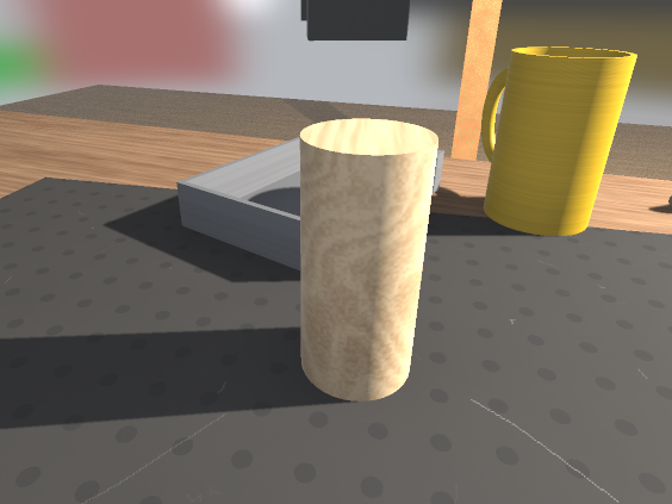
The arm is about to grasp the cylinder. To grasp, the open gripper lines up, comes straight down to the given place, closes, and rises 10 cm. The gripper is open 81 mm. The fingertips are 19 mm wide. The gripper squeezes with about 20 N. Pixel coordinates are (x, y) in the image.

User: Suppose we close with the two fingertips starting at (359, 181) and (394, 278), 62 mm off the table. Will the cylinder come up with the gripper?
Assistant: Yes.
